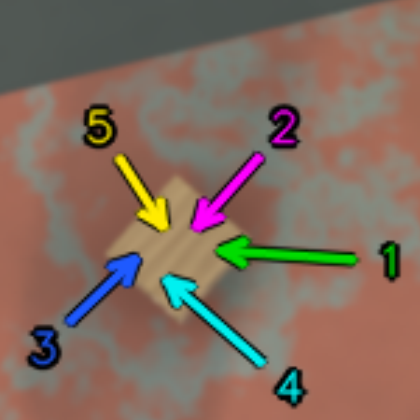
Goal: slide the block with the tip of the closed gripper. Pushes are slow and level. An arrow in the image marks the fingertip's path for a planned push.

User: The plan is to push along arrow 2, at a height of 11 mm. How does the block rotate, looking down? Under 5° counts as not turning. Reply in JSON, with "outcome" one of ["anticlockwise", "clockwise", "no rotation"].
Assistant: {"outcome": "no rotation"}
